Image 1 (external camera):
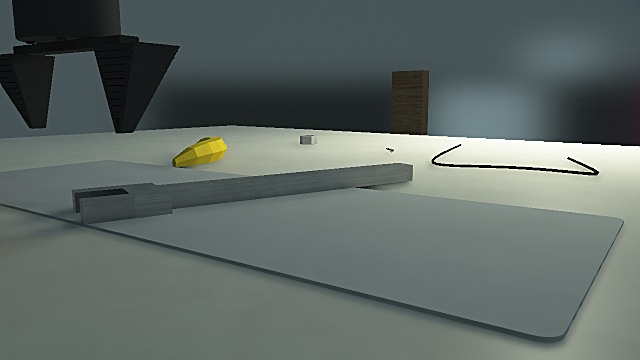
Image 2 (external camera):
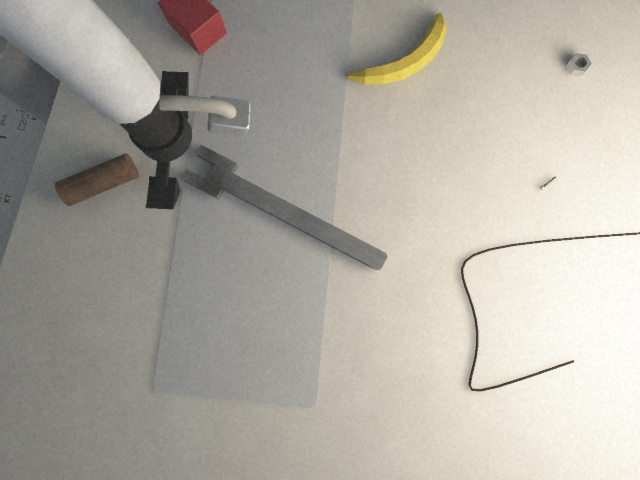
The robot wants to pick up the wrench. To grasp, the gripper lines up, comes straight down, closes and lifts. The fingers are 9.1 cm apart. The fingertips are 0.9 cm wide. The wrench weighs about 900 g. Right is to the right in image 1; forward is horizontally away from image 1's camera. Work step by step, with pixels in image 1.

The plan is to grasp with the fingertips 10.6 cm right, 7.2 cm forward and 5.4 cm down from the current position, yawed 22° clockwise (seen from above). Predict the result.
Open fingertips: (231, 183) and (285, 199)
Their height above the table: 0.4 cm
Way in: clear.
The fingers overlap it by 1.0 cm from their tips.
Width at the pads: 2.4 cm
Once gripped, the pads press on it head-on.
Weight: about 900 g
Center of mass: (256, 187), 0.1 cm horizontally from the middle of where it's gripped
The pads can hold that.
Answer: It's held firmly, and lifts cleanly.
